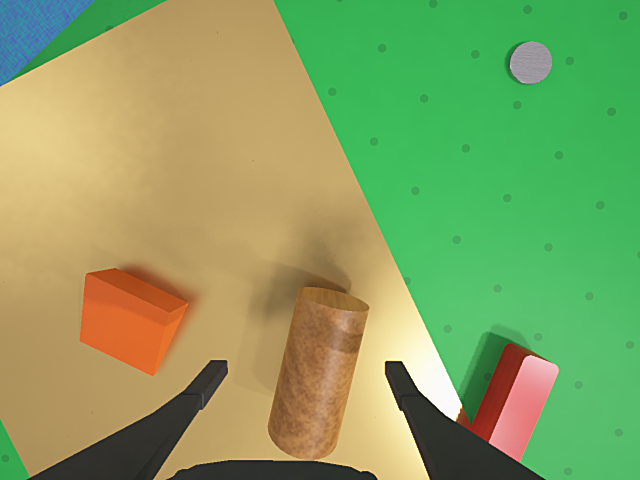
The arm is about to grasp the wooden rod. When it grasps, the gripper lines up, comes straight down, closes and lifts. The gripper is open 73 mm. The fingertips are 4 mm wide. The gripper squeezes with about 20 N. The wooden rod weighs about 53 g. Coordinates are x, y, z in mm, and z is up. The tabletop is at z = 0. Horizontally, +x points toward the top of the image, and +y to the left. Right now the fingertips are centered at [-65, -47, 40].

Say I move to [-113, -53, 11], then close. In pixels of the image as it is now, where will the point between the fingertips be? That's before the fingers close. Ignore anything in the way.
[318, 422]

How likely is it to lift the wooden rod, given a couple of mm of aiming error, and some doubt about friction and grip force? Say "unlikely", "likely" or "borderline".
unlikely

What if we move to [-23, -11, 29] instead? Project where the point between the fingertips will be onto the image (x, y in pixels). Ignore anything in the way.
[235, 272]

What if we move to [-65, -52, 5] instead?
[318, 338]

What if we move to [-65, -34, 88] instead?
[249, 448]

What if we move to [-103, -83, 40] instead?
[383, 446]

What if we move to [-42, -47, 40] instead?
[305, 318]
